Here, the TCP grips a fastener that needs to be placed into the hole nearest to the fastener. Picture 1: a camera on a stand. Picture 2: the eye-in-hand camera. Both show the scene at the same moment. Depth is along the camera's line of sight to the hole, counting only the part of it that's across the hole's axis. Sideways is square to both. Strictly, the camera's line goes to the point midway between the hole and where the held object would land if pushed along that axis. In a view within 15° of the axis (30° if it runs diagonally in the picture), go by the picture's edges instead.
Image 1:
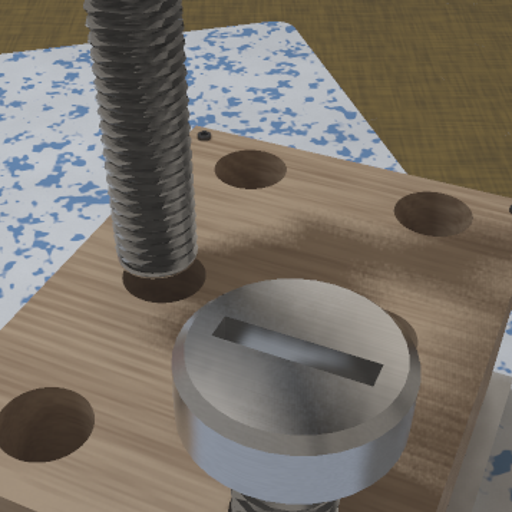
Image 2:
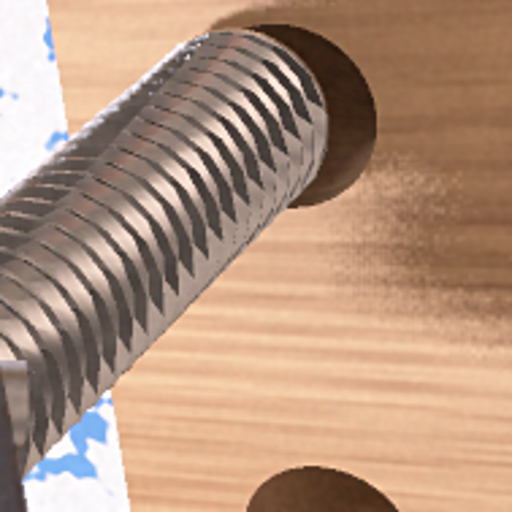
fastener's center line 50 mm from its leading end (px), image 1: (138, 58)
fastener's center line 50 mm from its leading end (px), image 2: (14, 330)
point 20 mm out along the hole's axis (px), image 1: (159, 207)
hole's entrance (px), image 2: (280, 118)
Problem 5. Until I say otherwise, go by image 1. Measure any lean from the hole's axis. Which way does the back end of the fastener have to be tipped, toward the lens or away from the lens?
Toward the lens
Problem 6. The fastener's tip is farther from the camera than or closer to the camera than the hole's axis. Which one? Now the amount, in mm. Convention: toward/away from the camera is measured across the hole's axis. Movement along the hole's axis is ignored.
farther, 2.9 mm
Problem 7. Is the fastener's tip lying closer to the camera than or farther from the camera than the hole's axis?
farther
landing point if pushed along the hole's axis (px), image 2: (255, 101)
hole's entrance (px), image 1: (164, 275)
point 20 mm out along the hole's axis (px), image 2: (208, 197)
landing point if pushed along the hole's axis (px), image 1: (158, 268)
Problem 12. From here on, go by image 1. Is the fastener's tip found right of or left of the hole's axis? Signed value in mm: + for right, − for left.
-1.3
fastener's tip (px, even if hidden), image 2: (242, 116)
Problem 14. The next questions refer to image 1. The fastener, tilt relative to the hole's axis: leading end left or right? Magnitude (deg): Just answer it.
right, 1°
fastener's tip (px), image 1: (157, 256)
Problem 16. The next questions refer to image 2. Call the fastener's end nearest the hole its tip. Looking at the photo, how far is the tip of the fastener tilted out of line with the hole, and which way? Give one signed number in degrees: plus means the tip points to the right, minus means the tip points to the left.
2°
